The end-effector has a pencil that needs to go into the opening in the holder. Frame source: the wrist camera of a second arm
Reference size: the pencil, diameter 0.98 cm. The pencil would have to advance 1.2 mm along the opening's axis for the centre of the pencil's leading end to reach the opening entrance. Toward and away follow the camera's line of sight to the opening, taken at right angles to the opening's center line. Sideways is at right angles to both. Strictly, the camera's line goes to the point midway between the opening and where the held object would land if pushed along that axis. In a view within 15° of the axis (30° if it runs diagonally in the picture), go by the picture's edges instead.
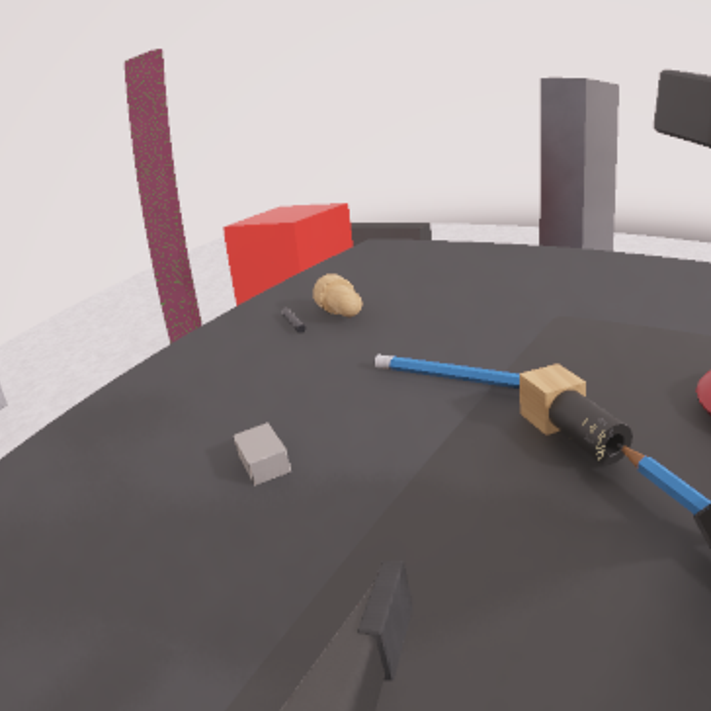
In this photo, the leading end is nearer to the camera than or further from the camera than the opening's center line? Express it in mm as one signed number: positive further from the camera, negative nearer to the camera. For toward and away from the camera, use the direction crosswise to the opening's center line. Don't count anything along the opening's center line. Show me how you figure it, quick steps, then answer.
Leading end at (617, 444), opening at (614, 444)
Gap along the axis ≈ 1.2 mm
Pushed straight in, it lands at (616, 443)
Its miss has a component of 0.2 px further from the camera
Scale that way ≈ 1.23 px/mm
Offset = 0.2 / 1.23 = 0.2 mm
=> 0.2
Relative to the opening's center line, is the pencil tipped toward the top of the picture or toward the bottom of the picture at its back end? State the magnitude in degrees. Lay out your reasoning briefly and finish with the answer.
Leading end at (617, 444)
50 mm back along its center line: (681, 491)
If it were straight, that would be at (681, 491)
The difference has a component of 0.1 px toward the top of the picture
At about 2.1 px/mm, that's 0.1 / 2.1 = 0.0 mm
Its back end leans asin(0.0 / 50) = 0° that way
=> 0 degrees
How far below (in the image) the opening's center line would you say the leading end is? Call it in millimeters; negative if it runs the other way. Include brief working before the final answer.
Leading end at (617, 444), opening at (614, 444)
Gap along the axis ≈ 1.2 mm
Pushed straight in, it lands at (616, 443)
Its miss has a component of 2.1 px toward the top of the picture
Scale that way ≈ 1.89 px/mm
Offset = 2.1 / 1.89 = 1.1 mm
=> -1.1
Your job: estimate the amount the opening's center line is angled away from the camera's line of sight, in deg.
49 degrees
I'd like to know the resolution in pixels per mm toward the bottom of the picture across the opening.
1.9
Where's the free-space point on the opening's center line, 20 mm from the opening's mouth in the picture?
(638, 462)
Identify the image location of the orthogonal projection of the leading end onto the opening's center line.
(616, 445)
